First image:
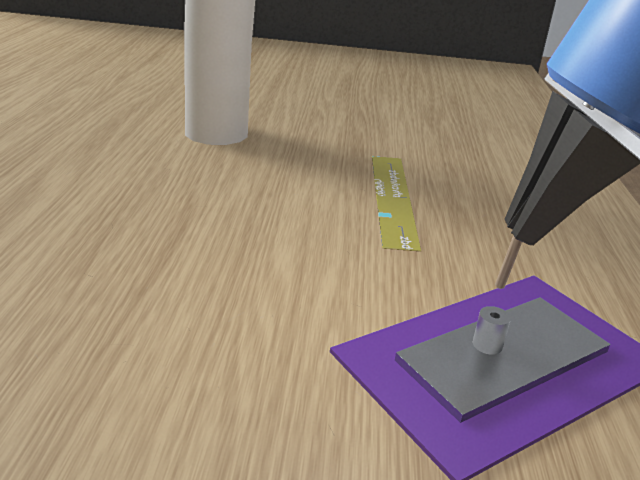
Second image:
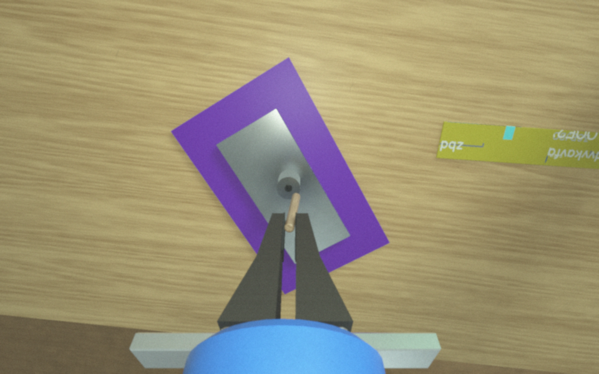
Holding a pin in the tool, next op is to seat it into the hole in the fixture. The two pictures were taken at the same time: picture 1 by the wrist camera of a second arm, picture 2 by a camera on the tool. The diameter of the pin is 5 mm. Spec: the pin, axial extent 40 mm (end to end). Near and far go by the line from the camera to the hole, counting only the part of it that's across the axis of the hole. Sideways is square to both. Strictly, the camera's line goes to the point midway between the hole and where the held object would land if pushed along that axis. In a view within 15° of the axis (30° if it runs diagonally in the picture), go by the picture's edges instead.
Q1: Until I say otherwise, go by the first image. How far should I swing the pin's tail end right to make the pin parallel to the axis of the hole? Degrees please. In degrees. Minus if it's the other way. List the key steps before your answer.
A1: Tip at [499, 286]
20 mm back along its center line: [511, 254]
If it were straight, that would be at [508, 252]
The difference has a component of 4.0 px right
At about 2.15 px/mm, that's 4.0 / 2.15 = 1.9 mm
Its tail end leans asin(1.9 / 20) = 5° that way, so its tip points left
Answer: -5
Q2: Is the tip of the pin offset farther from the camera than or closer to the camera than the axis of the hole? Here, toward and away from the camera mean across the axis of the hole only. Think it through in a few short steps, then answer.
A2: The first image: tip at [499, 286], hole at [495, 315]
The second image: tip at [296, 196], hole at [288, 188]
Let g be the gap along the axis, d the offset away from the first image's camera, and s the offset to the right in the first image
s ≈ -1.5 mm
In the first image it looks 14.4 mm out along the axis: 0.83 g + 0.55 d = 14.4
In the second image it looks 5.3 mm across the axis (right is positive): 0.96 d - 0.29 s = 5.3
Solving: g = 14.0 mm, d = 5.1 mm
Answer: farther
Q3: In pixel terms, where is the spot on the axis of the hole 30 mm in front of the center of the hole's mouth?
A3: [508, 264]
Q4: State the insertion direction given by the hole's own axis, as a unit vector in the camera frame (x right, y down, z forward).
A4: [-0.08, 0.87, 0.49]
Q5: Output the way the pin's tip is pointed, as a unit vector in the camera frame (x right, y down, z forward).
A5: [-0.15, 0.82, 0.55]
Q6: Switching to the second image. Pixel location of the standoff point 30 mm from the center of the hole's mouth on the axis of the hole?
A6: [286, 204]
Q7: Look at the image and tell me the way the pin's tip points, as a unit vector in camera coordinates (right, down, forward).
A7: [0.08, -0.37, 0.93]
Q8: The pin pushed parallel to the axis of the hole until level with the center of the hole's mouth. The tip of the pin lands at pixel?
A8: [296, 189]
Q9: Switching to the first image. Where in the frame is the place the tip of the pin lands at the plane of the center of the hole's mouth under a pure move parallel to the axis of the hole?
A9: [493, 309]
